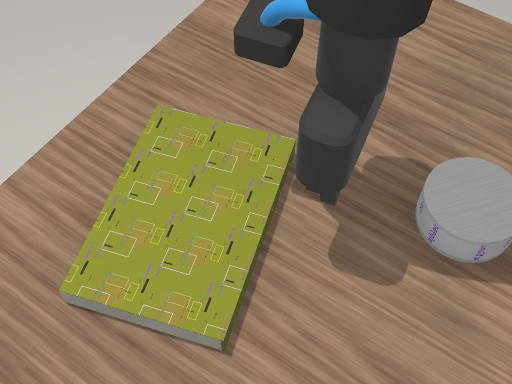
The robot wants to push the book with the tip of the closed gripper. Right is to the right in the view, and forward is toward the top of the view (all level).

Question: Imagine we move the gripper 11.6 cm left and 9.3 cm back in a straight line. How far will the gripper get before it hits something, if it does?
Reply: About 6.5 cm
